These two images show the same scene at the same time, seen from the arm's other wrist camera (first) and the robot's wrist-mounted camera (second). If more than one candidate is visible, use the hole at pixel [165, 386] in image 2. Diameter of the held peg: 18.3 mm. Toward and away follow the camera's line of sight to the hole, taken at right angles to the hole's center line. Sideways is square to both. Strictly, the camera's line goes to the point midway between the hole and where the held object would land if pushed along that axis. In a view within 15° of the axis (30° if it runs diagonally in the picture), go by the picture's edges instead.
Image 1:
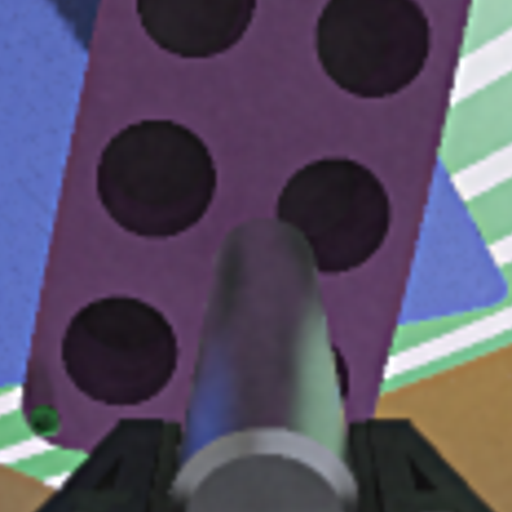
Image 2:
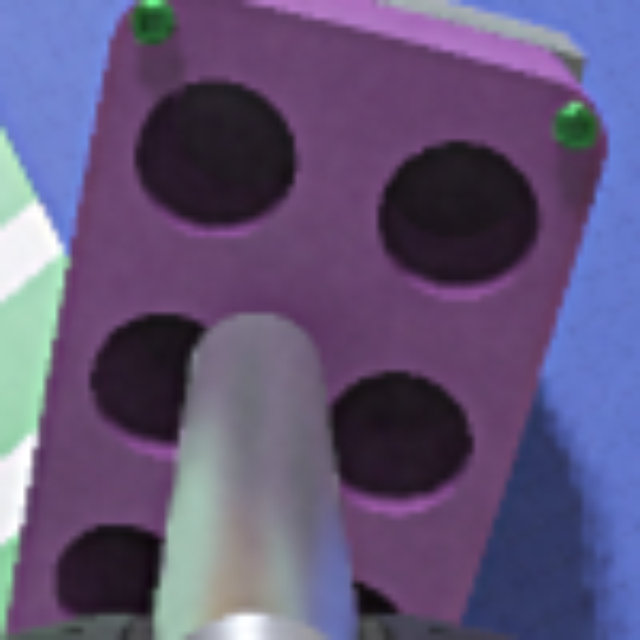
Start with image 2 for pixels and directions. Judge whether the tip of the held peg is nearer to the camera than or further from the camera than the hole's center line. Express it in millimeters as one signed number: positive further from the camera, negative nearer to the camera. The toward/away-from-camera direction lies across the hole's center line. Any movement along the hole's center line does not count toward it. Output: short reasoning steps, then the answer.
Image 2: tip at (256, 373), hole at (165, 386)
Image 1: tip at (264, 264), hole at (333, 216)
Let g be the gap along the axis, d the offset away from image 2's camera, and s the offset to the right in image 2
s ≈ 11.2 mm
In image 2 it looks -7.0 mm out along the axis: 0.37 g + 0.93 d - 0.06 s = -7.0
In image 1 it looks -2.2 mm out along the axis: 0.25 g - 0.42 d - 0.87 s = -2.2
Solving: g = 11.2 mm, d = -11.3 mm
So: -11.3
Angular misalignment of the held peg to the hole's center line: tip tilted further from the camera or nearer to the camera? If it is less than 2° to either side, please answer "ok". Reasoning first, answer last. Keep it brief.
Tip at (256, 373)
50 mm back along its center line: (256, 514)
If it were straight, that would be at (206, 527)
The difference has a component of 30.0 px nearer to the camera
At about 8.49 px/mm, that's 30.0 / 8.49 = 3.5 mm
Its rear end leans asin(3.5 / 50) = 4° that way, so its tip points further from the camera
So: further
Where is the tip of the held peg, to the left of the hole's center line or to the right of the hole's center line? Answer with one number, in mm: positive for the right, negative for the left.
11.2
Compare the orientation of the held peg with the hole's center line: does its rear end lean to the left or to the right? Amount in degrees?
5° right
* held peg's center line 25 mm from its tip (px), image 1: (264, 305)
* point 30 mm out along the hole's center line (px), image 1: (364, 249)
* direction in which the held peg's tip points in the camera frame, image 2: [0.00, -0.42, 0.91]
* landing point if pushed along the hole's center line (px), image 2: (264, 348)
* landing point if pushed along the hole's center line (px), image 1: (258, 250)
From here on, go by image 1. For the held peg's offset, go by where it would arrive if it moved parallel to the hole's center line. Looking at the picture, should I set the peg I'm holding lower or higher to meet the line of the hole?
higher
